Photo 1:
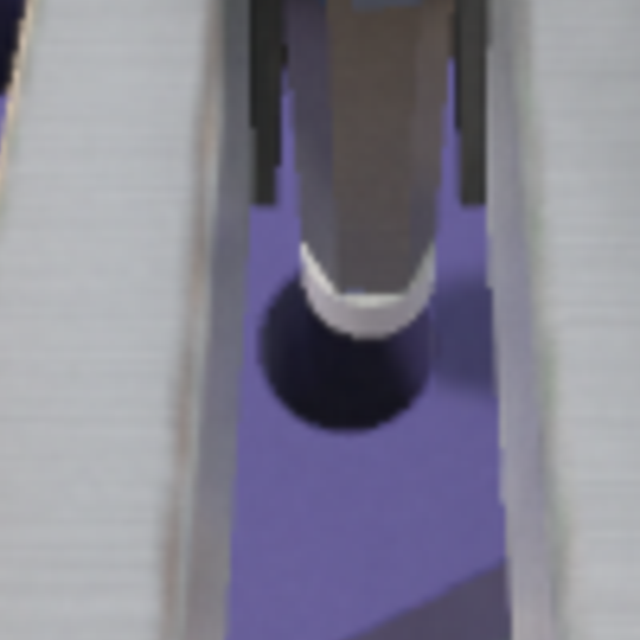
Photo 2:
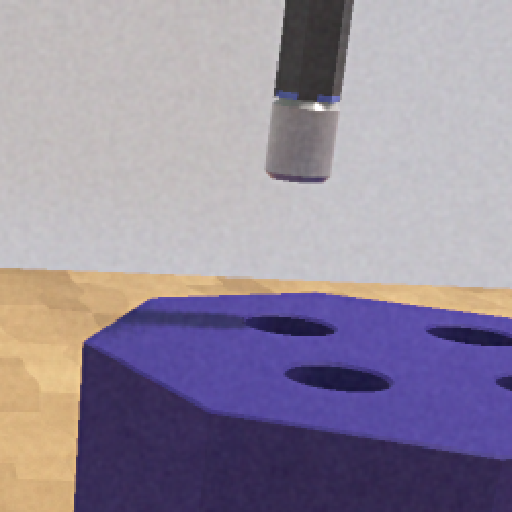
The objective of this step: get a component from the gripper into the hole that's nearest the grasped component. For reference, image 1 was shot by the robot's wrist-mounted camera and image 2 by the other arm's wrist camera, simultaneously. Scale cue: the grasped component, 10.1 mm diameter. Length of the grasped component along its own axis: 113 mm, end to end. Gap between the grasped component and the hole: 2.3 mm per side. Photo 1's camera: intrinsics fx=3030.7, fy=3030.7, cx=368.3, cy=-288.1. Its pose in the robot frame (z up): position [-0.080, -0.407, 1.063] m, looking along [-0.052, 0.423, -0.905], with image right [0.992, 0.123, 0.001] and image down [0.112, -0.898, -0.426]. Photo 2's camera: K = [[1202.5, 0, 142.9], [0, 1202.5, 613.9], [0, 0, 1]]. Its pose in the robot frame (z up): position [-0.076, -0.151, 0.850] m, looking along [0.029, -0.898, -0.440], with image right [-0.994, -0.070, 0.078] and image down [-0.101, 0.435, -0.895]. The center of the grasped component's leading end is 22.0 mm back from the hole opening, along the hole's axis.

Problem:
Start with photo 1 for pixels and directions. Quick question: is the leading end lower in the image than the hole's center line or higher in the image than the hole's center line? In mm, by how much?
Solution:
0.1 mm higher
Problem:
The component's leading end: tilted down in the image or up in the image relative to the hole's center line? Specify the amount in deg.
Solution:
0.0 degrees
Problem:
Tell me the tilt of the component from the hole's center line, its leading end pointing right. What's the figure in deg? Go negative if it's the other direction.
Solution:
0.0
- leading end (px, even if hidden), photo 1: (368, 275)
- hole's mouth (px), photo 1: (348, 343)
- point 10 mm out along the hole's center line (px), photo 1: (347, 314)
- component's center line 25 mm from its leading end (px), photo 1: (368, 183)
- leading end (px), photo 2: (296, 179)
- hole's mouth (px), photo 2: (289, 324)
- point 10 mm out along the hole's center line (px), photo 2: (297, 260)
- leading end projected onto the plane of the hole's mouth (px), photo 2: (278, 323)
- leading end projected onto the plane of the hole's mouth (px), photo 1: (368, 342)
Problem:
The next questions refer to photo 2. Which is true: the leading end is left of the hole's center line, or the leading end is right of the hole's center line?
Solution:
left
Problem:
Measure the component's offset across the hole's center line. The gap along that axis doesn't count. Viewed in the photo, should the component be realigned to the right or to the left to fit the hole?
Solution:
Right
